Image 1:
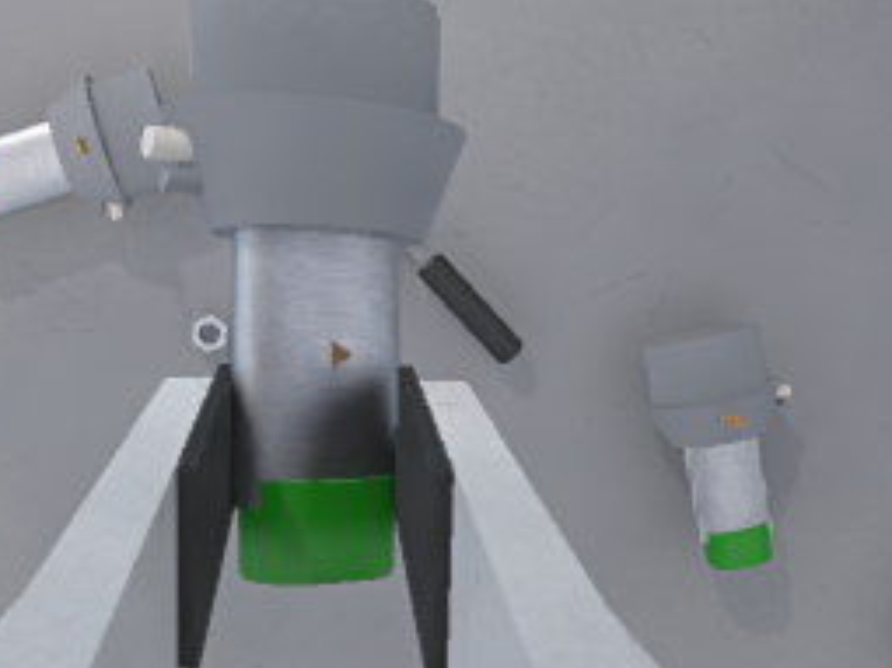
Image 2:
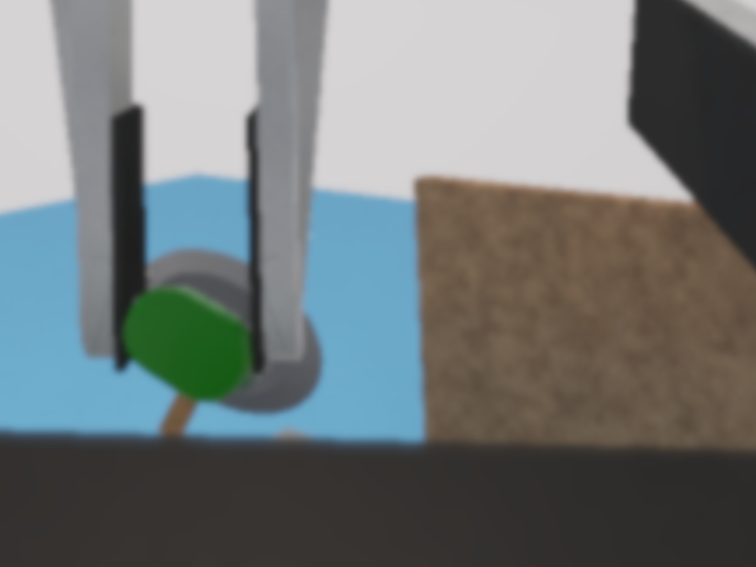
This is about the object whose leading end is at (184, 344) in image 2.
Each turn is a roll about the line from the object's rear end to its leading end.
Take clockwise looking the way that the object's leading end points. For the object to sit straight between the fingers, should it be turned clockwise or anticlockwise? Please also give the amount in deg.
clockwise, 29°
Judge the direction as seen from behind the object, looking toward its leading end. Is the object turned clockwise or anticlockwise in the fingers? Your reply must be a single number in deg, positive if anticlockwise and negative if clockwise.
+29
